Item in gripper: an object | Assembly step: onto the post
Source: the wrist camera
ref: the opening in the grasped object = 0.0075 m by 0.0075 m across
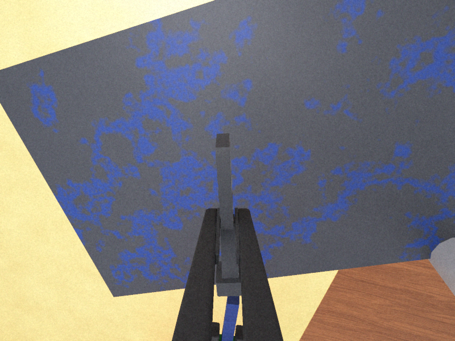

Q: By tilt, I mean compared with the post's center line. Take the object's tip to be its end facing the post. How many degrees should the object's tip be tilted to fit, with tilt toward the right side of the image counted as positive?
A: -8°
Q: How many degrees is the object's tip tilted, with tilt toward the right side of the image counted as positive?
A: 8°
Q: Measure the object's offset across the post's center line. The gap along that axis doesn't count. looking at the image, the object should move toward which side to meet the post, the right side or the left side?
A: the right side
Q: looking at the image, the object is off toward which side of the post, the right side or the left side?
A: the left side
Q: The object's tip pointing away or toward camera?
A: away
